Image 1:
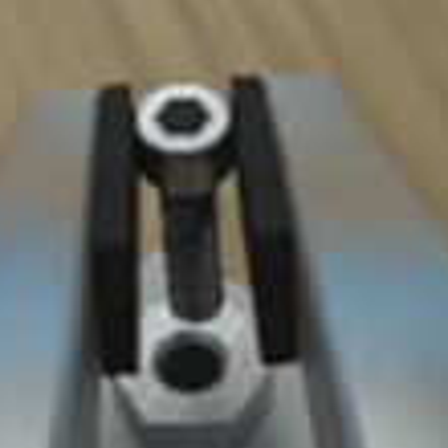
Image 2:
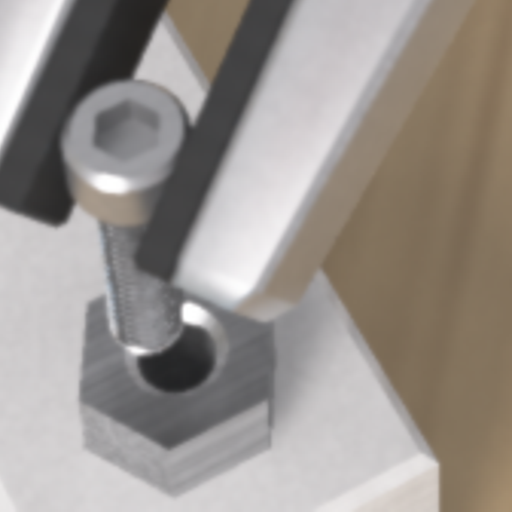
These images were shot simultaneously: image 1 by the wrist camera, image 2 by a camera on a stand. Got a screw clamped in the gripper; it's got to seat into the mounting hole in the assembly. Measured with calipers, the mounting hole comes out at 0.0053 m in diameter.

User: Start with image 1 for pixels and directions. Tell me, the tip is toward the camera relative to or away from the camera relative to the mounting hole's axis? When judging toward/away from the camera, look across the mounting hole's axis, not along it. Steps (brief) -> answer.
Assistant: Image 1: tip at (196,302), mounting hole at (190,361)
Image 2: tip at (147,321), mounting hole at (176,350)
Let g be the gap along the axis, d the offset away from image 1's camera, and s the offset to the right in image 1
s ≈ 0.8 mm
In image 1 it looks 4.9 mm out along the axis: 0.57 g + 0.82 d = 4.9
In image 2 it looks 2.1 mm out along the axis: 0.48 g - 0.72 d + 0.5 s = 2.1
Solving: g = 6.1 mm, d = 1.7 mm
Answer: away

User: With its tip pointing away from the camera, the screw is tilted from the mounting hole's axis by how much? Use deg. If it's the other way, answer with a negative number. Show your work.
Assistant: If it were straight, the screw would be seen about 37° from end-on
It's seen about 37° from end-on
Its upper end leans 37 - 37 = 0°
Answer: 0
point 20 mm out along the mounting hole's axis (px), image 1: (179,212)
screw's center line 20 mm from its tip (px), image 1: (184,143)
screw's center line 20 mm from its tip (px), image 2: (129,156)
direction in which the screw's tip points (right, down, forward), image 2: [-0.06, 0.68, 0.73]
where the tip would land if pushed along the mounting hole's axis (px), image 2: (152,367)
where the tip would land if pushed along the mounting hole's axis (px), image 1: (199,344)
